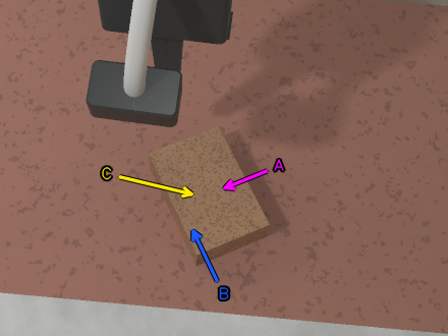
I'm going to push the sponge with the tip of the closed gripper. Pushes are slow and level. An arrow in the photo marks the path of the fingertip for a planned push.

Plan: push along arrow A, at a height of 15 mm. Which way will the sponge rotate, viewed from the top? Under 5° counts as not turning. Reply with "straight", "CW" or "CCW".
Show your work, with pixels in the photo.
The push goes from (266, 171) to (225, 187).
In the photo, it goes mostly left.
The center of mass is at (207, 195).
The push's line passes through the center of mass.
Pushing left, through the center of mass, slides it with almost no turn.
Answer: straight
